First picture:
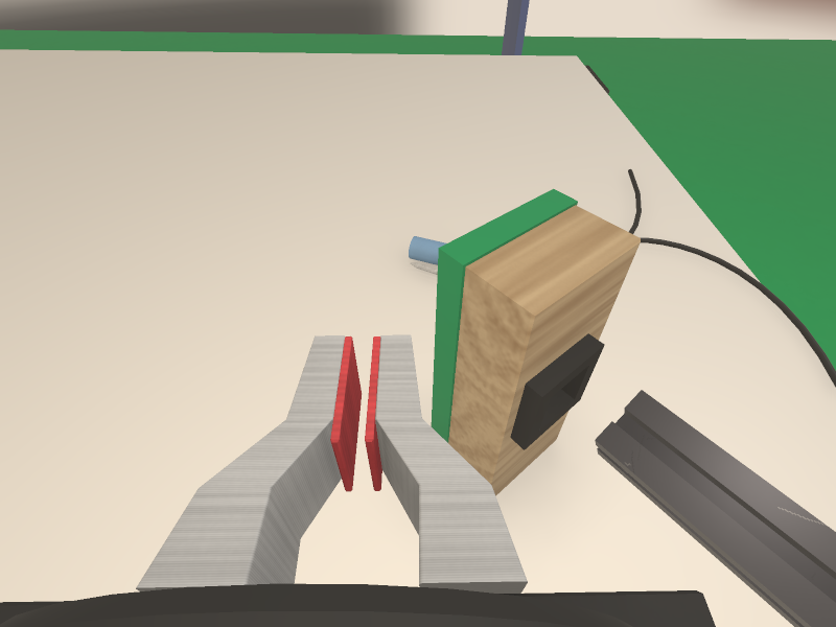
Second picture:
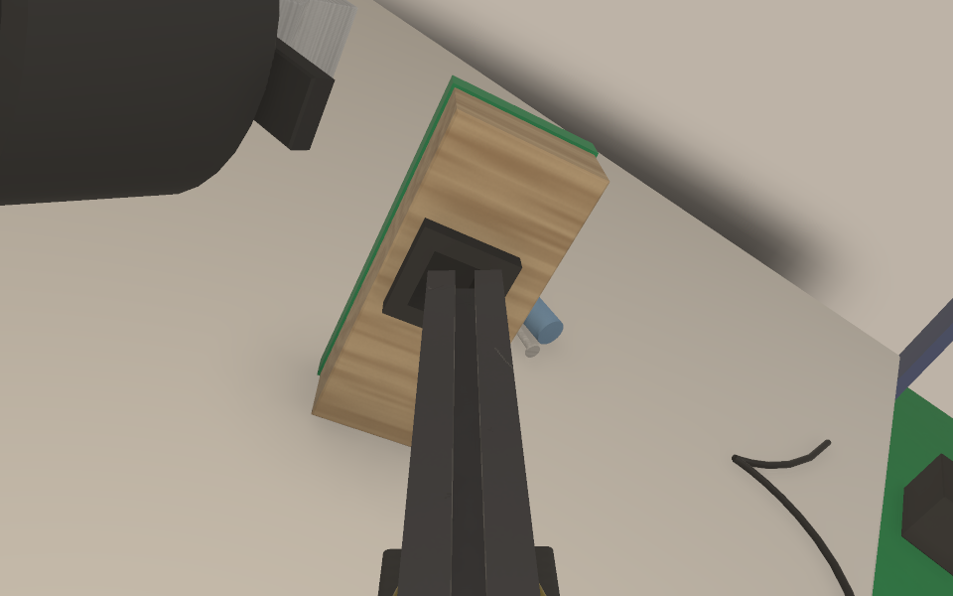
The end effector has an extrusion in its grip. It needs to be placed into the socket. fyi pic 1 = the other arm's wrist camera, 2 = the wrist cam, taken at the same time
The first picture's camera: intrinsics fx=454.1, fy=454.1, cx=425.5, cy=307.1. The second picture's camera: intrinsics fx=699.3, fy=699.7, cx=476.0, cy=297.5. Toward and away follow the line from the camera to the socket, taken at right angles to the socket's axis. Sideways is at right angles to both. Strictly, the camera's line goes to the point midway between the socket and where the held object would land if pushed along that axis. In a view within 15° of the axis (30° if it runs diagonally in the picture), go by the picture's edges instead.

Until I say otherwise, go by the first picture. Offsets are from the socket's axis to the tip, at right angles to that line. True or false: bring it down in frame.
True

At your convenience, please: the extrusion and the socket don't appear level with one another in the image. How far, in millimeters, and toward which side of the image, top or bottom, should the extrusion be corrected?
Toward the bottom, 5 mm

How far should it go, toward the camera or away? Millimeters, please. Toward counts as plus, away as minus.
-6 mm

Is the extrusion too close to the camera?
Yes.

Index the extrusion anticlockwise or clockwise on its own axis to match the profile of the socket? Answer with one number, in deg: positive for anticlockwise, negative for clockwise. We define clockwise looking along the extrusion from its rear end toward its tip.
-26

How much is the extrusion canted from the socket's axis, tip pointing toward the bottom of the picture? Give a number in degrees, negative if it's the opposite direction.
-1

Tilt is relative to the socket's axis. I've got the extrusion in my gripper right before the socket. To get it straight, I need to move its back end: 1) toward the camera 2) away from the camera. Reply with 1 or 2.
2

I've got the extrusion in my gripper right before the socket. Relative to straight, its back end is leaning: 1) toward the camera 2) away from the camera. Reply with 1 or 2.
1
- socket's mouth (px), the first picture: (563, 398)
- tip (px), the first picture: (618, 423)
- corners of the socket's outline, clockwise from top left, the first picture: (550, 397), (589, 364), (574, 399), (538, 431)
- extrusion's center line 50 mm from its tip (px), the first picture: (795, 566)
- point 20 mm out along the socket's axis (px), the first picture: (615, 440)
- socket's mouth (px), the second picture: (451, 290)
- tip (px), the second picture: (465, 302)
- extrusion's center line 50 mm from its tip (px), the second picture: (466, 414)
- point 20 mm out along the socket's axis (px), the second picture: (452, 326)
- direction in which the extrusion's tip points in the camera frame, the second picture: [-0.02, -0.47, 0.88]
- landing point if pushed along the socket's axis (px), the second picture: (462, 271)
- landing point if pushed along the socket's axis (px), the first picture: (569, 385)
